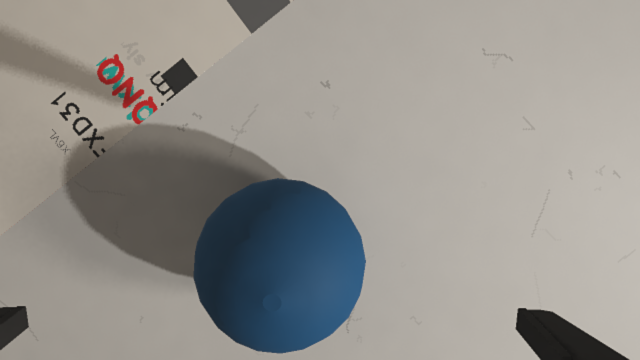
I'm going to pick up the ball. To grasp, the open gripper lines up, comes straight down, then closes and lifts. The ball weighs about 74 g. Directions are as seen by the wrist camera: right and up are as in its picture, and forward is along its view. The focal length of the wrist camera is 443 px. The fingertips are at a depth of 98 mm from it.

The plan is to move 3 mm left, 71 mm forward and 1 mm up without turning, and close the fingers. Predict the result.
It's held firmly, and lifts cleanly.

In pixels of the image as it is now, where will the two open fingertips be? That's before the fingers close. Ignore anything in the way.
[142, 257] and [424, 258]

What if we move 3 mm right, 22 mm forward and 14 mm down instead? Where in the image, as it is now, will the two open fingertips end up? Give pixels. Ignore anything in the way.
[94, 340] and [490, 342]

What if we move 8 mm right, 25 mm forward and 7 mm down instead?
[115, 314] and [505, 316]

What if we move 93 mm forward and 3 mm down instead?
[170, 257] and [420, 258]
